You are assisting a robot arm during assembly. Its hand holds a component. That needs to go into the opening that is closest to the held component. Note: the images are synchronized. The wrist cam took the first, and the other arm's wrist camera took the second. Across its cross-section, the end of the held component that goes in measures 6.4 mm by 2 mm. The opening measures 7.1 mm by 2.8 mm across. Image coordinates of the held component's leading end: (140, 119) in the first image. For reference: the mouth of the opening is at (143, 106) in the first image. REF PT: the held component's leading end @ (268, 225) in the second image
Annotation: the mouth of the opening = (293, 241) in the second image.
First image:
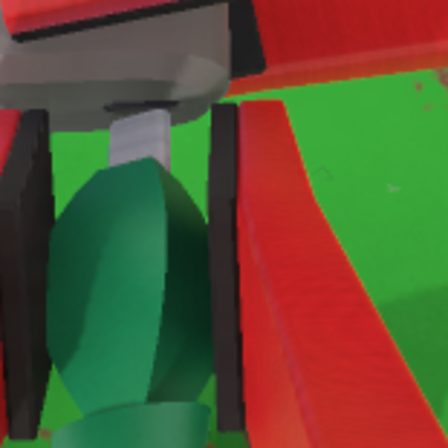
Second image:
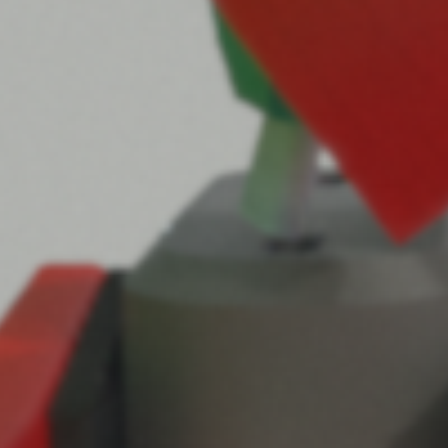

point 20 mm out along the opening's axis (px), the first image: (145, 315)
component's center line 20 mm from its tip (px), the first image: (134, 310)
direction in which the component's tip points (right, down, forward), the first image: [-0.02, -0.79, 0.61]
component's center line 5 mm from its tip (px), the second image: (290, 138)
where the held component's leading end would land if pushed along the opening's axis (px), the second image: (268, 240)
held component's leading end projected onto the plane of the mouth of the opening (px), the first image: (140, 111)

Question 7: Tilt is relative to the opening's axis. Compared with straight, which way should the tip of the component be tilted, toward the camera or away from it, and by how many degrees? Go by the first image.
Toward the camera, 15°

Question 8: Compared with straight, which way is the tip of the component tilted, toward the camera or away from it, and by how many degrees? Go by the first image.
Away from the camera, 15°

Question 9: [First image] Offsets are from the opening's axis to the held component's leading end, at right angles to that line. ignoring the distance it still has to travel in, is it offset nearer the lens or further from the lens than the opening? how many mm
further from the lens, 1.5 mm

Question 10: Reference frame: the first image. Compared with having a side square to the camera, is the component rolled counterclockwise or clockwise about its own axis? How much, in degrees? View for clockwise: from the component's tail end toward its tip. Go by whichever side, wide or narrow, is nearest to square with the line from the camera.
counterclockwise, 30 deg

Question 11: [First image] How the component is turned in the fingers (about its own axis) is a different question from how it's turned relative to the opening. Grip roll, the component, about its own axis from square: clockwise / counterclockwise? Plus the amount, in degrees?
counterclockwise, 25 deg

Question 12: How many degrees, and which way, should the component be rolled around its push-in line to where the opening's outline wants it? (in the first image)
25° clockwise.

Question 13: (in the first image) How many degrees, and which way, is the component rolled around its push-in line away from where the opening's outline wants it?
25° counterclockwise.

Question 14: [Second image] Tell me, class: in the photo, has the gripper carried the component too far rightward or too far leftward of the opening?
It has carried it too far leftward.

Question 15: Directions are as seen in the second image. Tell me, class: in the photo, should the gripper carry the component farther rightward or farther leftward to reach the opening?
It should carry it farther rightward.
